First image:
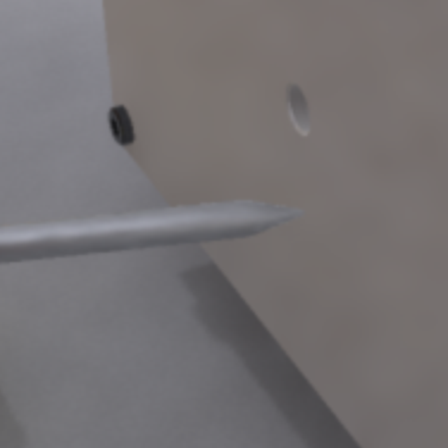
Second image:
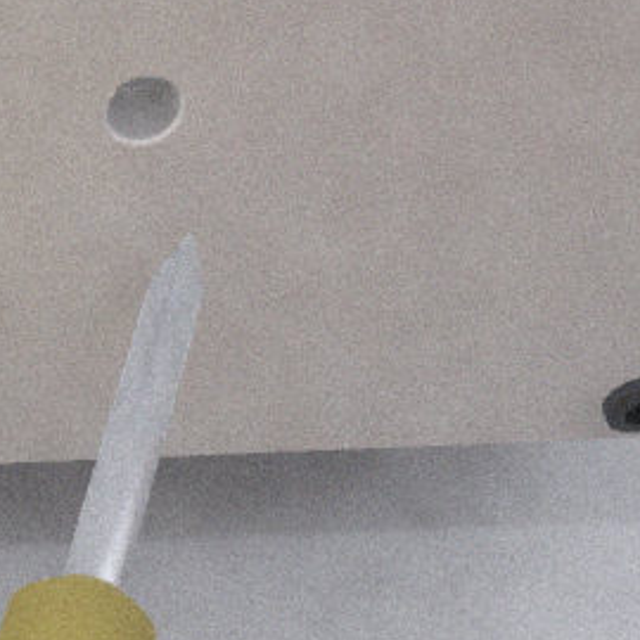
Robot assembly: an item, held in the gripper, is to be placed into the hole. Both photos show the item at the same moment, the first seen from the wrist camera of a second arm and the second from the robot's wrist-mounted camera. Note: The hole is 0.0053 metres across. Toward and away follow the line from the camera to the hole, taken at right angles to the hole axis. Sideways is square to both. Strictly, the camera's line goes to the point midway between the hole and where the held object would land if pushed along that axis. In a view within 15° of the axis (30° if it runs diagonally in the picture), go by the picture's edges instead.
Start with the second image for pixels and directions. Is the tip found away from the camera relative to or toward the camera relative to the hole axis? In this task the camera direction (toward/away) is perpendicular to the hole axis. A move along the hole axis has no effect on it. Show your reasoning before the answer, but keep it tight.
The second image: tip at [191, 236], hole at [144, 111]
The first image: tip at [303, 212], hole at [297, 108]
Let g be the gap along the axis, d the offset away from the second image's camera, and s the offset to the right in the second image
s ≈ 1.4 mm
In the second image it looks 10.0 mm out along the axis: 0.6 g + 0.8 d - 0.01 s = 10.0
In the first image it looks 2.4 mm out along the axis: 0.93 g + 0.1 d - 0.35 s = 2.4
Solving: g = 1.9 mm, d = 11.1 mm
Answer: Away
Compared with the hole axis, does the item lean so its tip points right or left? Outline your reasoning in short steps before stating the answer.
Tip at [191, 236]
30 mm back along its center line: [108, 528]
If it were straight, that would be at [258, 538]
The difference has a component of 144.0 px left
At about 15.51 px/mm, that's 144.0 / 15.51 = 9.3 mm
Its rear end leans asin(9.3 / 30) = 18° that way, so its tip points right
Answer: Right
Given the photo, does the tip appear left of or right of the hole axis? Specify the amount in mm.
Right, 1.4 mm
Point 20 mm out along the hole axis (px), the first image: [123, 156]
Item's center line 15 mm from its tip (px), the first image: [164, 227]
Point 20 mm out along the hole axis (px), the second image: [184, 300]
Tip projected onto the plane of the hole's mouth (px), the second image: [187, 220]
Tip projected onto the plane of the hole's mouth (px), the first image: [319, 207]
